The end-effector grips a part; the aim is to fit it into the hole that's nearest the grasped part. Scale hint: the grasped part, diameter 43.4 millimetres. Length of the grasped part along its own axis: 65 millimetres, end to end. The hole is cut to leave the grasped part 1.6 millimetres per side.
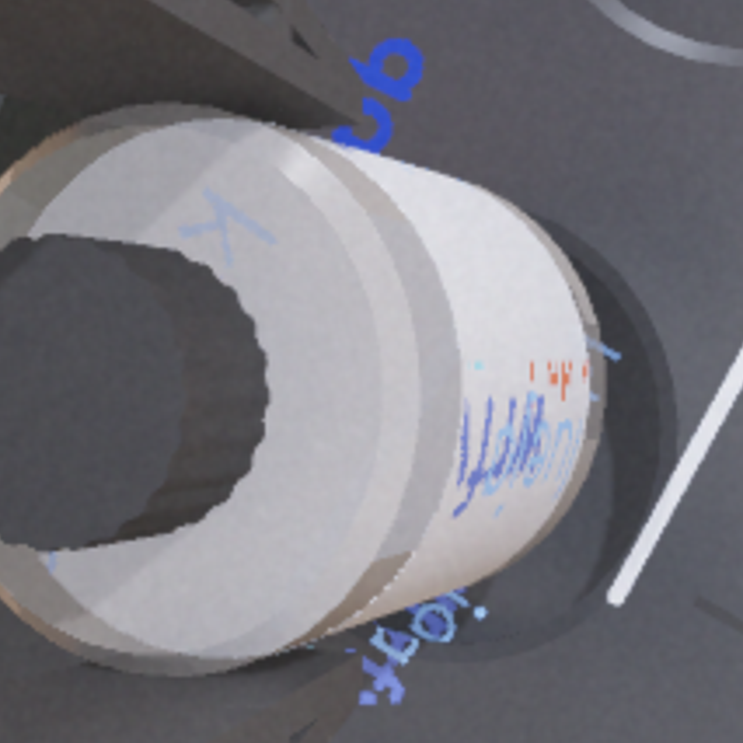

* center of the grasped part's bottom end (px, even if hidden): (409, 383)
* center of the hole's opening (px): (447, 430)
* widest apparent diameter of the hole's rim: 426 px
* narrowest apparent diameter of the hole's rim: 402 px
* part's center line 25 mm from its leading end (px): (304, 386)
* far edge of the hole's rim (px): (254, 422)
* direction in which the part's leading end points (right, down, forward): [0.37, -0.01, 0.93]

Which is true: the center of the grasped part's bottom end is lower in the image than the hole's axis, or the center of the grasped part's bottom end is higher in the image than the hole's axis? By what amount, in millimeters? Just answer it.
4.8 mm higher

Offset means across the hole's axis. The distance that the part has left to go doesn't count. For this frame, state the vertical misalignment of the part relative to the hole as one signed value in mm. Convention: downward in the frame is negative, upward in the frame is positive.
+4.8 mm

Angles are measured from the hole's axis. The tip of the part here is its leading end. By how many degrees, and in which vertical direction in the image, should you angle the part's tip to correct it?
2.0° down

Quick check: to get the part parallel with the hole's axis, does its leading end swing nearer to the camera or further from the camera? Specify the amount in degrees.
2.1° further

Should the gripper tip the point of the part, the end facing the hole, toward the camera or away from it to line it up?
Away from it

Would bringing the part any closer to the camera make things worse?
No

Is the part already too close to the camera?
No
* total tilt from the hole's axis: 2.9°
